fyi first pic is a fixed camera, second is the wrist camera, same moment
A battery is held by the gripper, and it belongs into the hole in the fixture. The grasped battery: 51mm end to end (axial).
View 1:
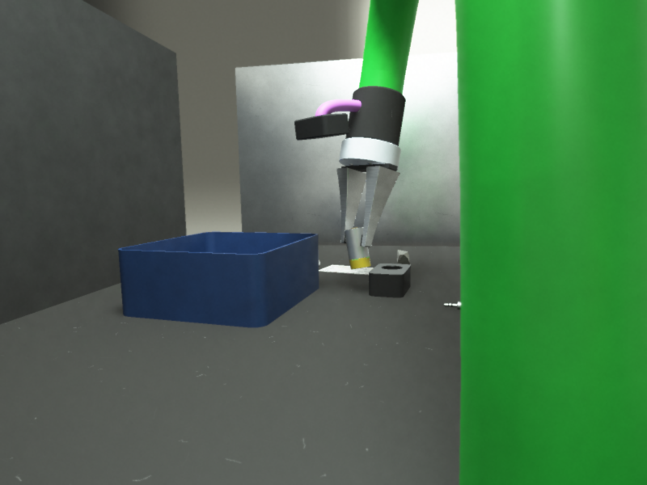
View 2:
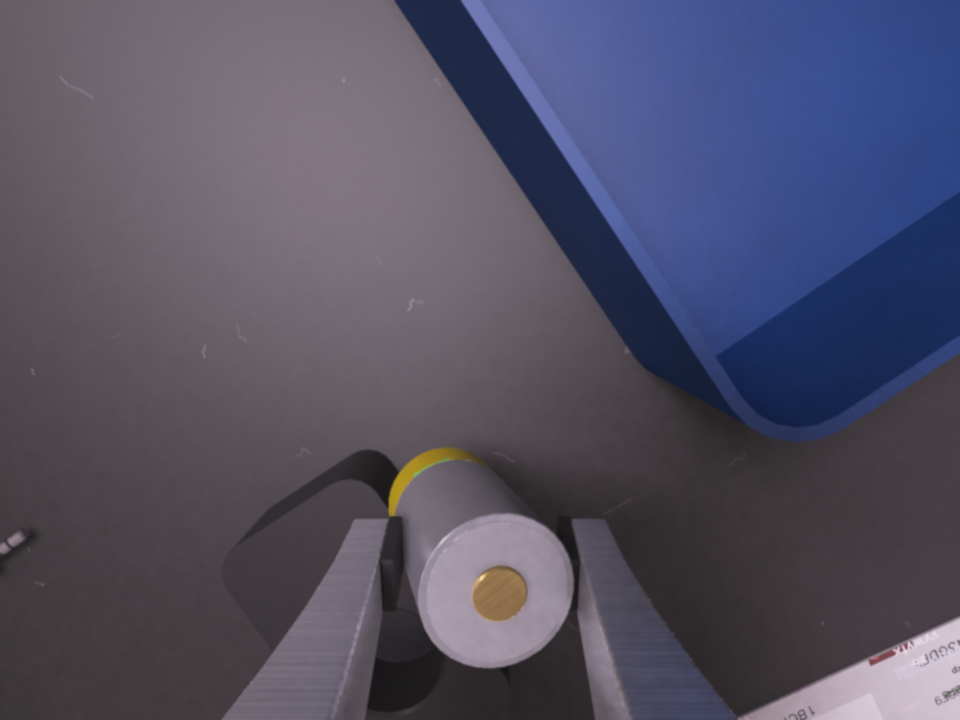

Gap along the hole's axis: 3 mm

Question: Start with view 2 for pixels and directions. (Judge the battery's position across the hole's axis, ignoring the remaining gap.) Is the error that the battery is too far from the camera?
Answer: No

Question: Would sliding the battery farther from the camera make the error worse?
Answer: No
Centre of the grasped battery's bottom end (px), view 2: x=444, y=502
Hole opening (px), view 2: x=386, y=662
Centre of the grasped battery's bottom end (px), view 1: x=360, y=267

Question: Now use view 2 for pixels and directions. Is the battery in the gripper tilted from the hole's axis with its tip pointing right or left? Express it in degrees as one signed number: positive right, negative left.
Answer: -12

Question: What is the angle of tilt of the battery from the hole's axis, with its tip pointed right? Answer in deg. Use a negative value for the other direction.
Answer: -12
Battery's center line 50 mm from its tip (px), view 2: x=498, y=592
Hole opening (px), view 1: x=391, y=267

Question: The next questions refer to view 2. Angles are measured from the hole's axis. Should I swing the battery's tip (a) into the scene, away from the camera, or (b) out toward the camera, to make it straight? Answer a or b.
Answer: b
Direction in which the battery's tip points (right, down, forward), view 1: [0.17, 0.99, -0.03]

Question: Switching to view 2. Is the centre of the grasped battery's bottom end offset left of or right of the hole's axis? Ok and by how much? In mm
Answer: Right, 6 mm
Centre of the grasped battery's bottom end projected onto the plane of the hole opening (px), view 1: x=360, y=269
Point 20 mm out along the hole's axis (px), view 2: x=374, y=713
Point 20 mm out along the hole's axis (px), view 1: x=391, y=252
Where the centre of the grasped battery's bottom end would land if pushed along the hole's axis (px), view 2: x=445, y=498
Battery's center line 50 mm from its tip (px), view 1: x=354, y=228
